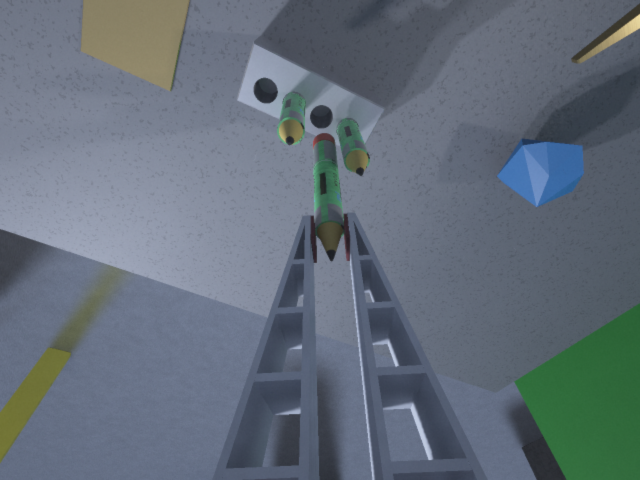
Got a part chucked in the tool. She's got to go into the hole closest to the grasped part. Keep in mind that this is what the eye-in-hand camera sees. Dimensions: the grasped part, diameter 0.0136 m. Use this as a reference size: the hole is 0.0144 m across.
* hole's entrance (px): (321, 117)
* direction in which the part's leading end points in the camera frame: [-0.03, -0.73, 0.68]
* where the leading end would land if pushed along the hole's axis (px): (323, 134)
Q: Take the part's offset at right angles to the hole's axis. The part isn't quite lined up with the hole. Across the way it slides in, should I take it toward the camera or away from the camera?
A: toward
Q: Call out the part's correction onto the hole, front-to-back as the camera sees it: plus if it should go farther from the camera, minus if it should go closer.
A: -10.9 mm
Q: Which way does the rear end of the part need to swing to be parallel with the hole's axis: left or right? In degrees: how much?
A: right, 1°
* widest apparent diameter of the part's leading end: 19 px
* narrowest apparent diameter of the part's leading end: 17 px
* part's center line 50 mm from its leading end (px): (327, 194)
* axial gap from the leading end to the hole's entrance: 14.3 mm
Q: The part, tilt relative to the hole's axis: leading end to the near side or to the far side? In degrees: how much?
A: near side, 10°
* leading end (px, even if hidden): (324, 142)
